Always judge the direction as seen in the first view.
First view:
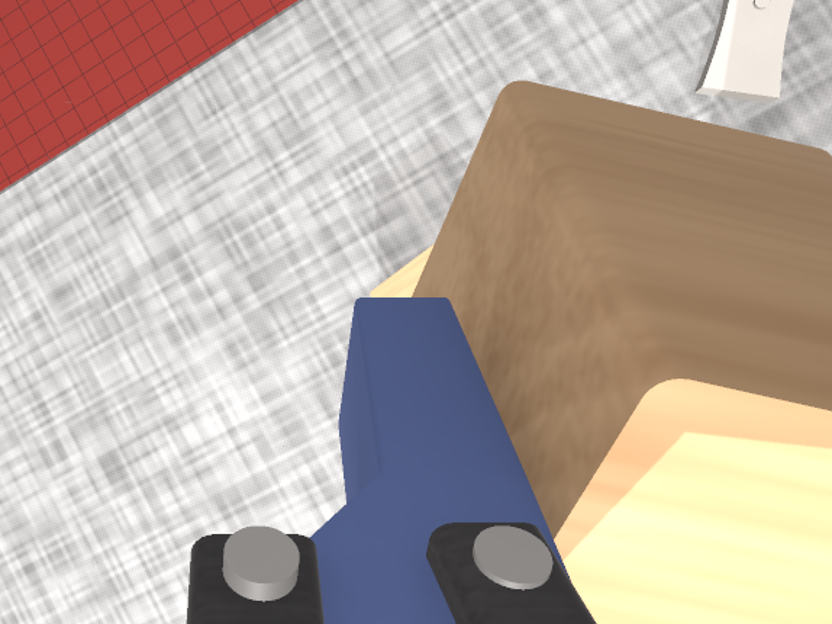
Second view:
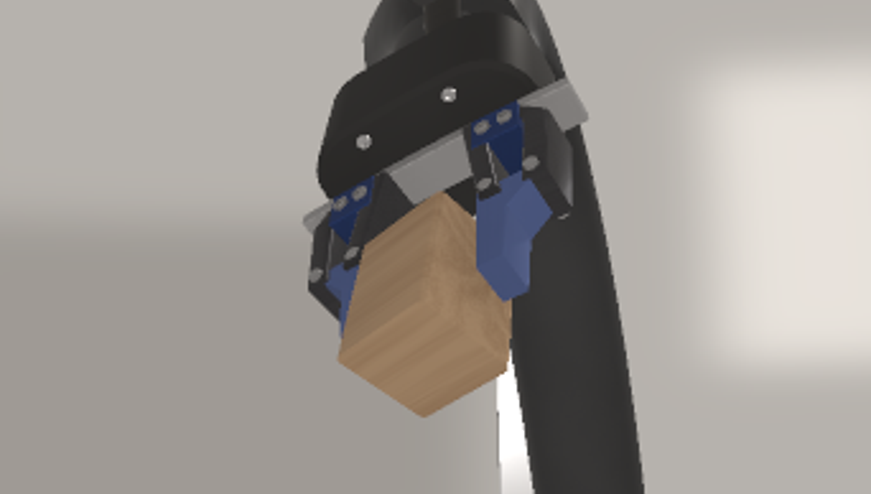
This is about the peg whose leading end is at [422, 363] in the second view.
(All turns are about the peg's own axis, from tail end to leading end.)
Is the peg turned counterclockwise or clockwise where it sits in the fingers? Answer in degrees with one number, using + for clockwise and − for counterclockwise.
12
